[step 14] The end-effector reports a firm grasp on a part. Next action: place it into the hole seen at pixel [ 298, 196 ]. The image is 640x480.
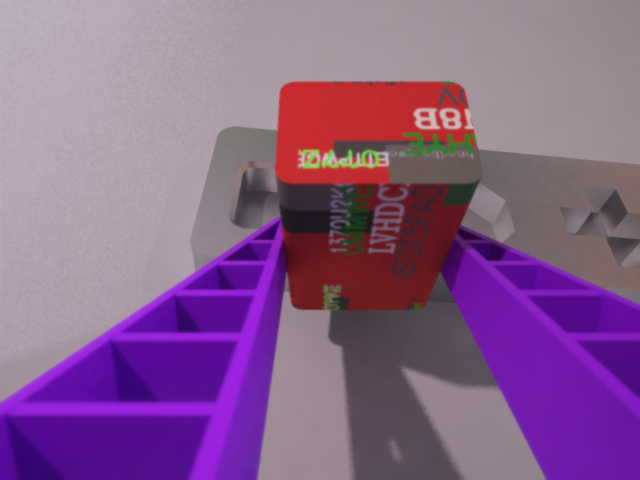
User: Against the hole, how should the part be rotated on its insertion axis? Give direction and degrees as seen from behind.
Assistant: Clockwise 2°
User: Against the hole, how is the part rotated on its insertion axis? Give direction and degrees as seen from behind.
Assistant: Anticlockwise 2°
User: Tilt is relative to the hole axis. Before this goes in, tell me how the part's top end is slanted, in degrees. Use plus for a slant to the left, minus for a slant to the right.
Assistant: +4°
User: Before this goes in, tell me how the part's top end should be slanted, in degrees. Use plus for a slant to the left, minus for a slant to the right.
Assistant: -4°
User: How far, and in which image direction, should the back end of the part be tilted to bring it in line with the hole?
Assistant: 4° to the right
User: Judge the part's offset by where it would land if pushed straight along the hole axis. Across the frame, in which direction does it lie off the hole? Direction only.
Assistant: right
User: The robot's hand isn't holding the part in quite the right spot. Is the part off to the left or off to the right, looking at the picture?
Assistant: It's off to the right.
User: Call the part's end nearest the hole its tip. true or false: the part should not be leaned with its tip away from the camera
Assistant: true
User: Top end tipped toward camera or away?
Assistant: toward
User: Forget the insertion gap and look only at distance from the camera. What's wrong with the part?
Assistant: Too close to the camera.
